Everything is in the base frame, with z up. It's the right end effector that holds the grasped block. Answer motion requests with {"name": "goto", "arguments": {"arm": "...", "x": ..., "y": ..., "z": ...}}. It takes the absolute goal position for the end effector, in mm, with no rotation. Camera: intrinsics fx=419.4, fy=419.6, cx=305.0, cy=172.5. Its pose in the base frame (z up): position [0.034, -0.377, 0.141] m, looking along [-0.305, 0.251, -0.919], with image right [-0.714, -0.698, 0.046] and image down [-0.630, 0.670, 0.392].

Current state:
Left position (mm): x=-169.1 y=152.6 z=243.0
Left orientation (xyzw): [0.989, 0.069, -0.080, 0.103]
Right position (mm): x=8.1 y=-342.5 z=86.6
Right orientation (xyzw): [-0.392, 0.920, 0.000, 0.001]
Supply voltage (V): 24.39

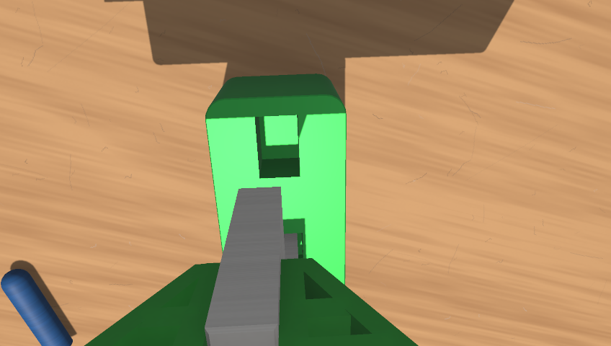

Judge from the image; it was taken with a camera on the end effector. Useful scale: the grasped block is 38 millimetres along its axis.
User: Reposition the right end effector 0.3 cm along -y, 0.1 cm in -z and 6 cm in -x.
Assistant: {"name": "goto", "arguments": {"arm": "right", "x": -51.9, "y": -345.5, "z": 85.6}}
